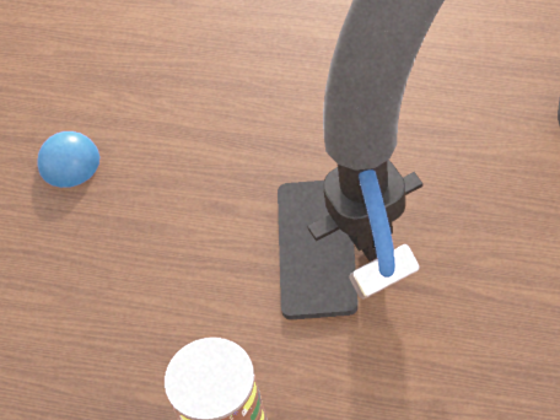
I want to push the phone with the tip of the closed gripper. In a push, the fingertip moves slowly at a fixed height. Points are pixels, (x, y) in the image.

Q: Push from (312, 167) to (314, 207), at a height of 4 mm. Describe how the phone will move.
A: It slides along with almost no turn.
